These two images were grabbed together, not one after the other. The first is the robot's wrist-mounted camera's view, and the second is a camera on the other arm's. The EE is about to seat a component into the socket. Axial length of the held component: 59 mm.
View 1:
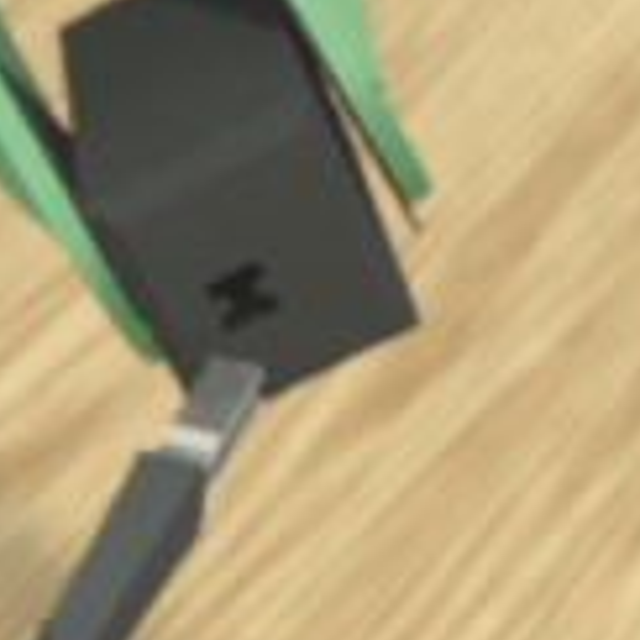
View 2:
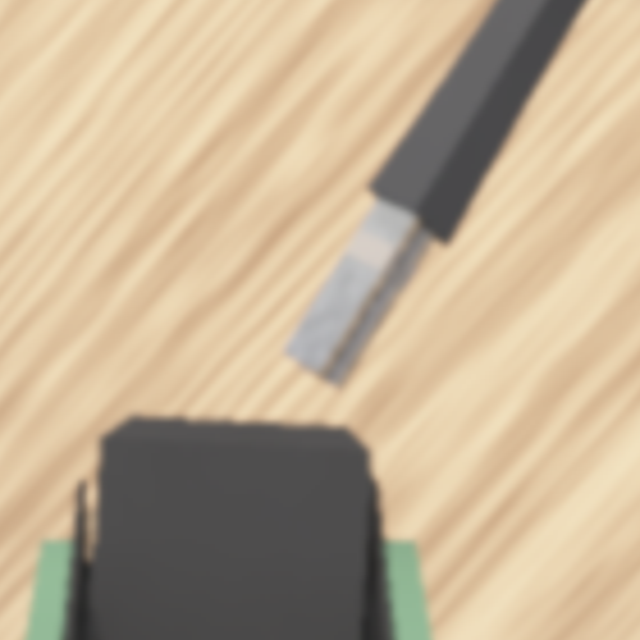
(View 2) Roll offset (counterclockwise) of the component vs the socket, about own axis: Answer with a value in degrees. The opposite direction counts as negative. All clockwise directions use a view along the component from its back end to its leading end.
-28.6
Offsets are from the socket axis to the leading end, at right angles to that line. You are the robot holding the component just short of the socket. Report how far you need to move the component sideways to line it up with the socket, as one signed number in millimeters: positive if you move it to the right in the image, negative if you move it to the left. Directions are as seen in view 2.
-3 mm
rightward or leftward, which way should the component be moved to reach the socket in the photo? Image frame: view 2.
leftward
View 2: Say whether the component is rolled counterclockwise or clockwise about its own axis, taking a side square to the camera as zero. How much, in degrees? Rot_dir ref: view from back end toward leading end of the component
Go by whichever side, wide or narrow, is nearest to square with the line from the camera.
Unclear from this view: somewhere between 41.0 degrees clockwise and 1.0 degrees counterclockwise. I'd look again from closer, or from another side.
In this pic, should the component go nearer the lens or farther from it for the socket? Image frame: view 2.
Nearer
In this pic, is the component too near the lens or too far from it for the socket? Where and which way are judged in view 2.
Too far
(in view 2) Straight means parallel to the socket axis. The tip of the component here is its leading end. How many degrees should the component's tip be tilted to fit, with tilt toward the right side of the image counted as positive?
28.6°
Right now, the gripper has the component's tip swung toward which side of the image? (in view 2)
Left
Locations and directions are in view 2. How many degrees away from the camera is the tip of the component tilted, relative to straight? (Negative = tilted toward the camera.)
2.6°
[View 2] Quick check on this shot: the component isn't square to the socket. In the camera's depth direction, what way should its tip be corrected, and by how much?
Toward the camera, 2.6°
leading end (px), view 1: [237, 380]
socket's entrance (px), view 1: [242, 298]
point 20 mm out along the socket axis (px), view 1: [275, 427]
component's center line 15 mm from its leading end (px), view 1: [156, 516]
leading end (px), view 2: [311, 372]
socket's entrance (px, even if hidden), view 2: [270, 439]
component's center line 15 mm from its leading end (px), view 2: [428, 184]
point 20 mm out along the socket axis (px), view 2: [287, 142]
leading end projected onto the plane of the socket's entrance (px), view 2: [307, 446]
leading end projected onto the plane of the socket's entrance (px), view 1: [230, 348]
